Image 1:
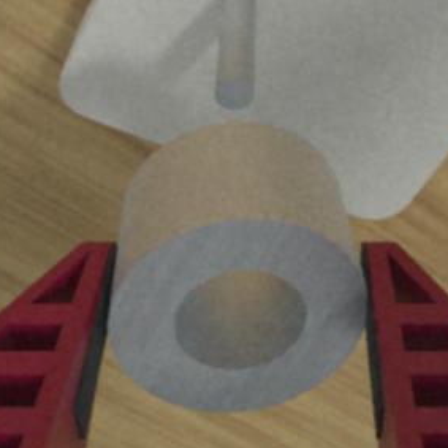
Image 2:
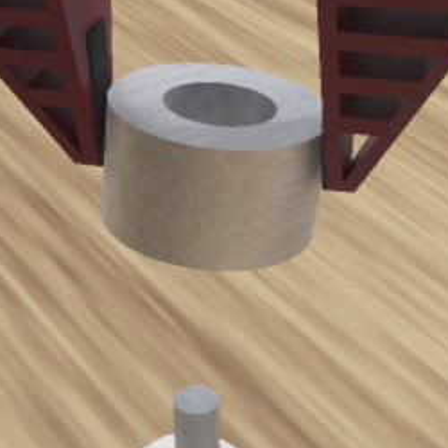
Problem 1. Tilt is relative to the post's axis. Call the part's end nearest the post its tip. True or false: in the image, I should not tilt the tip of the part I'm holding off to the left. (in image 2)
True
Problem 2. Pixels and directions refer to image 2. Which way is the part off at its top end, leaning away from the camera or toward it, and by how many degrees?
Away from the camera, 4°
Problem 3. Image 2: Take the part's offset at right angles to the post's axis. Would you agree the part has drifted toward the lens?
No
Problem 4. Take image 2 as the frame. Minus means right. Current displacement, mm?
-2.5 mm
